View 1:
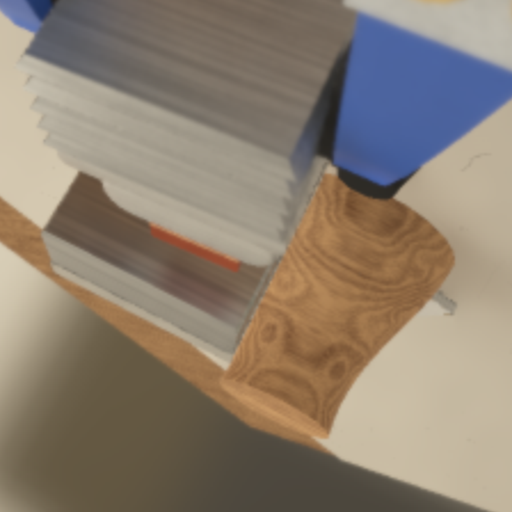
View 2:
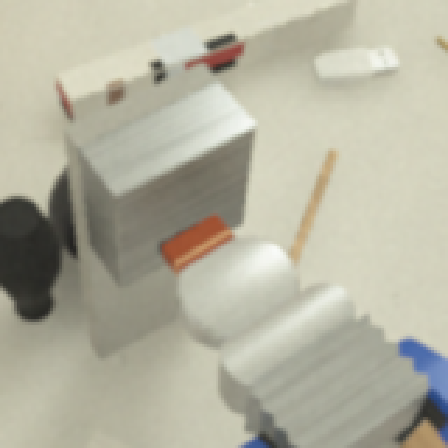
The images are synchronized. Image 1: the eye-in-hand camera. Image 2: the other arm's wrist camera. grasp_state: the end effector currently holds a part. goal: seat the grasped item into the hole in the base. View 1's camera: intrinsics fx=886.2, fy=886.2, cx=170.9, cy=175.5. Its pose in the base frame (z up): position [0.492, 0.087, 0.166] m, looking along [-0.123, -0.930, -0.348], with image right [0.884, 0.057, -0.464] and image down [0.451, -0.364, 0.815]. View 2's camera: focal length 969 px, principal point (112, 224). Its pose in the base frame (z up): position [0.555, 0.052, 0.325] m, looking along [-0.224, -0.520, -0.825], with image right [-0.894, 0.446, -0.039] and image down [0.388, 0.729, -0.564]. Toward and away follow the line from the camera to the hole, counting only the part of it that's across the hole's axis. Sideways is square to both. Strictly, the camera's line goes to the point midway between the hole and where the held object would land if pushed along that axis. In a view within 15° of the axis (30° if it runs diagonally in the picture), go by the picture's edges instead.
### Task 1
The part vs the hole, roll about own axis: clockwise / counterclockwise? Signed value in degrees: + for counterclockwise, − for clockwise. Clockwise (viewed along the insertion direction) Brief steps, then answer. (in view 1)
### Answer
Across its tip, its midline runs from (160, 224) to (241, 259)
Matched to the hole, that would run from (161, 223) to (240, 260)
So it's rolled about 2° counterclockwise
Final answer: 2

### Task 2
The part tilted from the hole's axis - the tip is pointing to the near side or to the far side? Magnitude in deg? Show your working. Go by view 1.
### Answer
If it were straight, the part would be seen about 19° from end-on
It's seen about 21° from end-on
Its rear end leans 21 - 19 = 2° to the far side, so its tip points to the near side
Final answer: Near side, 2°

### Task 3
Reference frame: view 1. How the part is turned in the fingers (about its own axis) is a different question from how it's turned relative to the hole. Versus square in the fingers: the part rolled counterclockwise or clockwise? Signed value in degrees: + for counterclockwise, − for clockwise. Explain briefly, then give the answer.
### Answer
Across its tip, its midline runs from (160, 224) to (241, 259)
Square in the fingers, that would run from (161, 223) to (240, 260)
So it's rolled about 2° counterclockwise
Final answer: 2

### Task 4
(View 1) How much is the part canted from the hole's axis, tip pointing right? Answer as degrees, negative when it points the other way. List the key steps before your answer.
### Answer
Tip at (200, 241)
50 mm back along its center line: (197, 105)
If it were straight, that would be at (211, 116)
The difference has a component of 15.3 px left
At about 7.72 px/mm, that's 15.3 / 7.72 = 2.0 mm
Its rear end leans asin(2.0 / 50) = 2° that way, so its tip points right
Final answer: 2

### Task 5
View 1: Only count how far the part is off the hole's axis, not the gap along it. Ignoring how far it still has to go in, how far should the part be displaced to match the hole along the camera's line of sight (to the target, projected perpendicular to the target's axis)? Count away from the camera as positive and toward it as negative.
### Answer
+28.0 mm
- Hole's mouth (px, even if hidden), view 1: (216, 139)
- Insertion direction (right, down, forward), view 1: [0.00, 0.39, 0.92]
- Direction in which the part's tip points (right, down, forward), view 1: [0.04, 0.42, 0.91]
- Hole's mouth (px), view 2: (184, 235)
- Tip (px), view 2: (188, 235)
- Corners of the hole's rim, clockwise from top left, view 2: (158, 242), (210, 215), (209, 228), (158, 254)
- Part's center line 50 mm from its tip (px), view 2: (313, 384)
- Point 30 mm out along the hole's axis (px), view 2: (243, 312)
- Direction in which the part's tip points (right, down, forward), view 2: [-0.54, -0.69, 0.48]
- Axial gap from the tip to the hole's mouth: 15.0 mm
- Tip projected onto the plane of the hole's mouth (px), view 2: (157, 195)
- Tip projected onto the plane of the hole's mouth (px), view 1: (198, 266)
